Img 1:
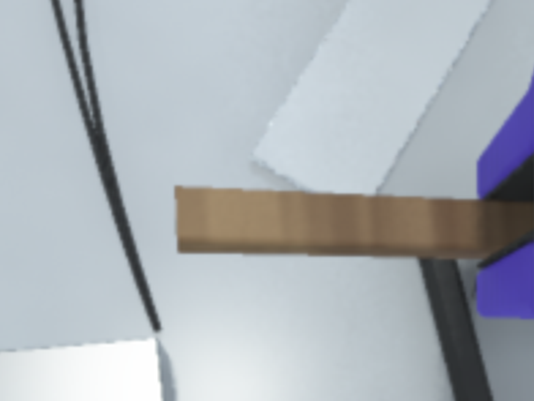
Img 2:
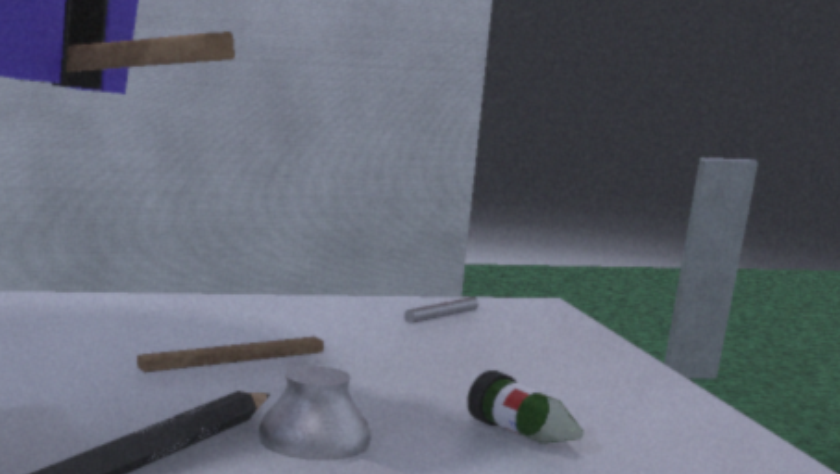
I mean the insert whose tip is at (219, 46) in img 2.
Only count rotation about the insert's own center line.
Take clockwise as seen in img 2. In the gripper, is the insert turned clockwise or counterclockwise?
counterclockwise
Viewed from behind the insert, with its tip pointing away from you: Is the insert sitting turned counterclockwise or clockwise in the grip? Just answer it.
clockwise
